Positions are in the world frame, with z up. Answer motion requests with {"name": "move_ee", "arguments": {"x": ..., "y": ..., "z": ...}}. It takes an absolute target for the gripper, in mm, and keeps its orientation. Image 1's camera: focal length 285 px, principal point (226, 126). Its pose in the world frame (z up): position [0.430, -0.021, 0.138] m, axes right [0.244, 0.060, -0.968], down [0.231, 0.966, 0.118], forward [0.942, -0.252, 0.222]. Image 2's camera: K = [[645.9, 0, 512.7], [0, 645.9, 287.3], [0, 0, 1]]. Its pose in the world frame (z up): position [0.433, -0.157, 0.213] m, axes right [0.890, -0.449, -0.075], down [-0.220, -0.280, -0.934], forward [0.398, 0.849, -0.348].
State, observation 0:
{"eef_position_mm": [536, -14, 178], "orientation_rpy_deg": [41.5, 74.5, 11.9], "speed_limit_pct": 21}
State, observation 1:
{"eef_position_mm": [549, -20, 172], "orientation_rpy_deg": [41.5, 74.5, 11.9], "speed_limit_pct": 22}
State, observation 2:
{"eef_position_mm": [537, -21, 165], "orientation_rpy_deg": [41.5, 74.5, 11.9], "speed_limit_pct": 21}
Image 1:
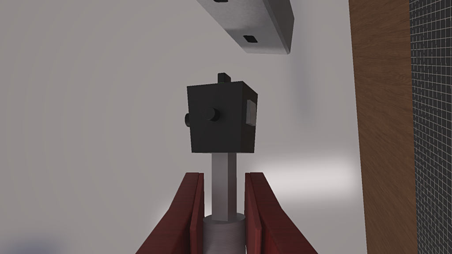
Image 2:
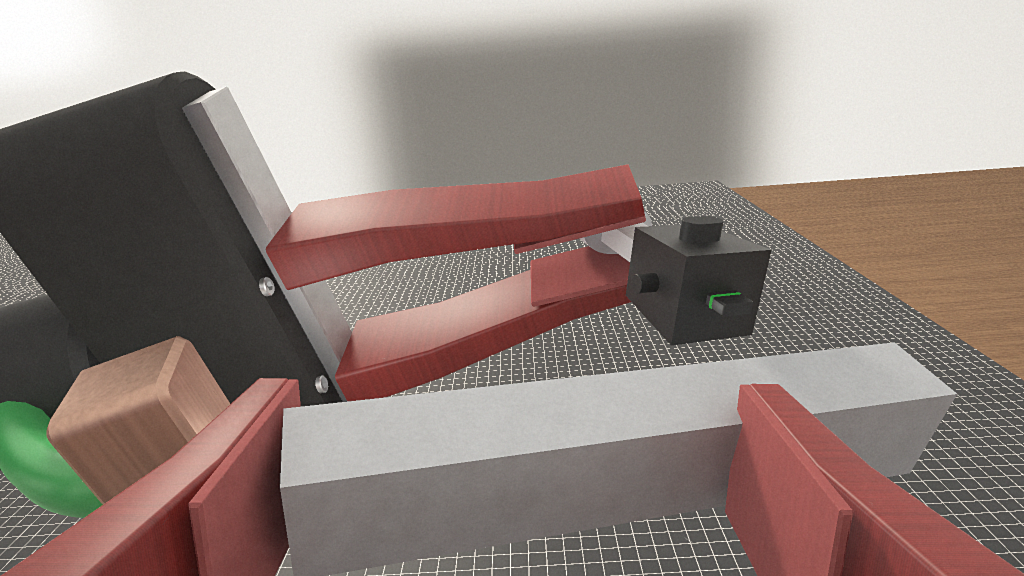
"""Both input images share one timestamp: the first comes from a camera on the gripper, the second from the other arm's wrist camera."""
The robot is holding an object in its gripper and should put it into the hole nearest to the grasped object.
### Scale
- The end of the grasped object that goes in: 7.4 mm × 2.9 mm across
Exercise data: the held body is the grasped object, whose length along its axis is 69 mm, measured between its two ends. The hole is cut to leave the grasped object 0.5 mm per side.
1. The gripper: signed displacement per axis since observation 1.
[-12, -1, -7]

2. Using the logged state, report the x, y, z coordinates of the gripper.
[537, -21, 165]
